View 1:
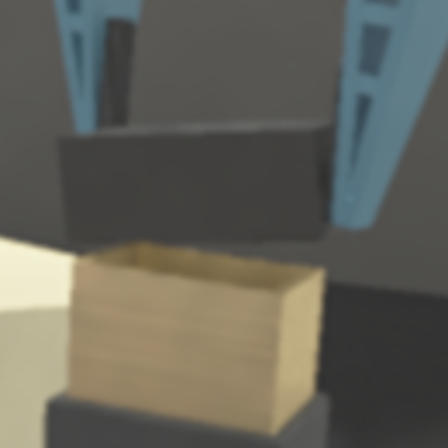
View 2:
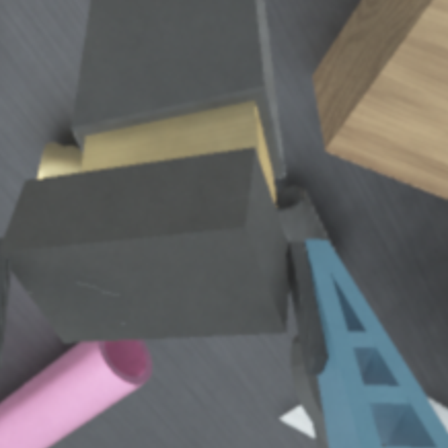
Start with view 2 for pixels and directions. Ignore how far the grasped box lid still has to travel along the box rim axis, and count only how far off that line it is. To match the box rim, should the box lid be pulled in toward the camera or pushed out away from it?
Pushed out
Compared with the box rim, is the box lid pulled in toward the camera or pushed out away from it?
Pulled in
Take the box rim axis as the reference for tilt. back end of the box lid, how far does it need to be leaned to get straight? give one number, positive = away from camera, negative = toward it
-2°
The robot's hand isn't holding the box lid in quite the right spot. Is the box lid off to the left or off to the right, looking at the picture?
It's off to the left.
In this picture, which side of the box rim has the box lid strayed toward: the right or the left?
It has strayed toward the left.
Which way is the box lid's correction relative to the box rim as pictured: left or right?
Right
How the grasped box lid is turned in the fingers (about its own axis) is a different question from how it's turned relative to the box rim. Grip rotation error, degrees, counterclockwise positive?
+23°
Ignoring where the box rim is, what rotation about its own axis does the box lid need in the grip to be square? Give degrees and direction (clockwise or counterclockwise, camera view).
23° clockwise
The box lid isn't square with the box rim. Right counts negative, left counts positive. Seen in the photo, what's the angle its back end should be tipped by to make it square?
-8°
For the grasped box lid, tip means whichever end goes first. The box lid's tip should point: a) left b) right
a
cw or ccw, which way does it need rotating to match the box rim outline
cw
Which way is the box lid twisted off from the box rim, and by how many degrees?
Counterclockwise, 3°
